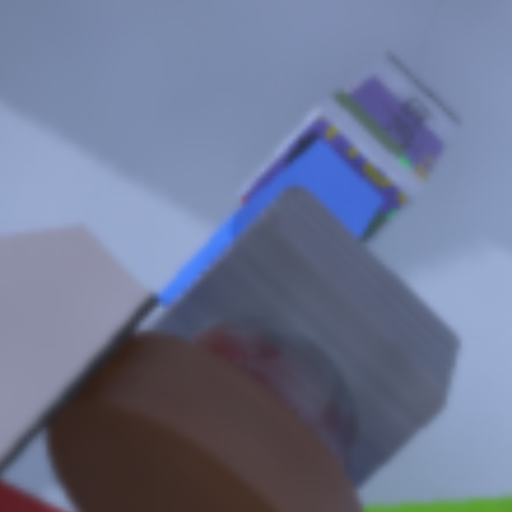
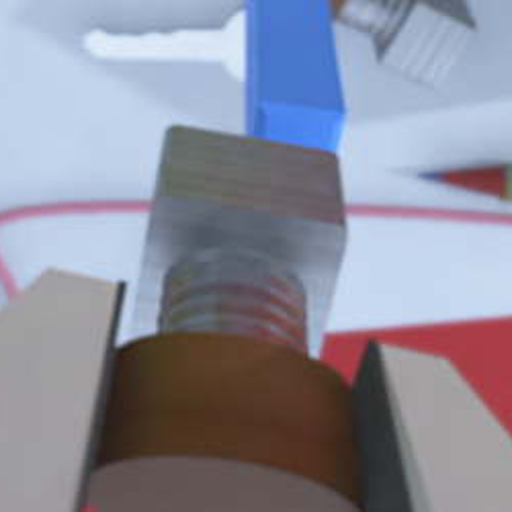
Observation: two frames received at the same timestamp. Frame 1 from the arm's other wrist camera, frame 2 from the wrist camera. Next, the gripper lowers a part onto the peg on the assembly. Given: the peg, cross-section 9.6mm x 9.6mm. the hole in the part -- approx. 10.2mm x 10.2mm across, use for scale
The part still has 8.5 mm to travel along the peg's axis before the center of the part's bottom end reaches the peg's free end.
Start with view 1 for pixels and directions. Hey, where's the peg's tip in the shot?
[235, 300]

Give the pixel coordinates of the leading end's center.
[303, 339]

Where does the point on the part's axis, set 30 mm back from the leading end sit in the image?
[234, 464]

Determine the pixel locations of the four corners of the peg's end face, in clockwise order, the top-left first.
[230, 237], [299, 299], [240, 361], [171, 301]

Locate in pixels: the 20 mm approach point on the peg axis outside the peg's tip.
[188, 354]

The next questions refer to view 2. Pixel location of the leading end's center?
[238, 212]

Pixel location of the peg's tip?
[295, 150]

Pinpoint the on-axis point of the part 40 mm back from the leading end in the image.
[225, 485]

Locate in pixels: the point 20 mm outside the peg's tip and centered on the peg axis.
[303, 255]

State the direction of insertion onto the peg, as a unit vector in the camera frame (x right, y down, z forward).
[-0.01, -0.45, 0.89]

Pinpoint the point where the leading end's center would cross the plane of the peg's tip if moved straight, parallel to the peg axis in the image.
[238, 170]

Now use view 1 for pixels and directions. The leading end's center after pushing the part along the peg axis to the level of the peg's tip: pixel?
[316, 318]

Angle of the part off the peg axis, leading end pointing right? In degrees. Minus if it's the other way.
1

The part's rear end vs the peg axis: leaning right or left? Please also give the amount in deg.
Left, 1°

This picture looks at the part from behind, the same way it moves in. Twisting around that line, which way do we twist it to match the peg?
Counterclockwise.

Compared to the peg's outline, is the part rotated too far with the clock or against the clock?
with

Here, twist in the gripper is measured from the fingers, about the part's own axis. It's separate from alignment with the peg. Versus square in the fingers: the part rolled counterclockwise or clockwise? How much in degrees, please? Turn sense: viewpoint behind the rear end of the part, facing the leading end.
Counterclockwise, 4°

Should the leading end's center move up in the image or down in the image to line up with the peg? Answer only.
Up

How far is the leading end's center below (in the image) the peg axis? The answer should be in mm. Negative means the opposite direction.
2

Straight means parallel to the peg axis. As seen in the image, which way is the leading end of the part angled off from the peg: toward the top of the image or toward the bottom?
top

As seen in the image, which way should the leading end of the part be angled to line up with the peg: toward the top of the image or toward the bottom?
bottom
